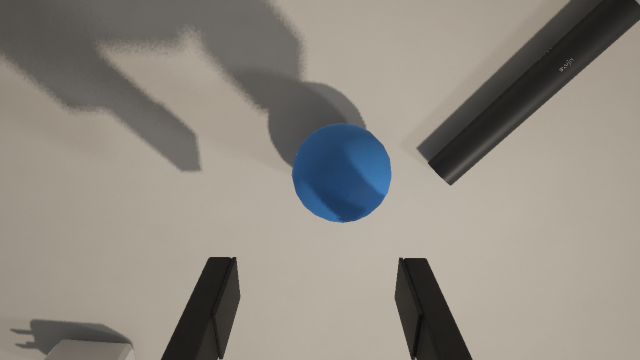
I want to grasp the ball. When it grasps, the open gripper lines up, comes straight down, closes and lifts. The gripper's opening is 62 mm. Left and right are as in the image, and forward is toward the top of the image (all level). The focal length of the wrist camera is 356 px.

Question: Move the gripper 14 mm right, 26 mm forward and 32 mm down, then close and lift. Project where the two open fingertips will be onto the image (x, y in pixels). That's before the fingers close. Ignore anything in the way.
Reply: [279, 184] and [418, 185]

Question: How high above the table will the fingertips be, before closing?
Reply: 27 mm

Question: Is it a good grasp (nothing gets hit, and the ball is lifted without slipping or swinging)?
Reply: Yes

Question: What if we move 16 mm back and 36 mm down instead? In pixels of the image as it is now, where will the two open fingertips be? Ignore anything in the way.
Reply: [255, 257] and [378, 257]

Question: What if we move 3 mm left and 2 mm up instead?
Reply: [230, 280] and [389, 280]

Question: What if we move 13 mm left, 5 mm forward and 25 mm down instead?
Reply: [220, 232] and [357, 232]
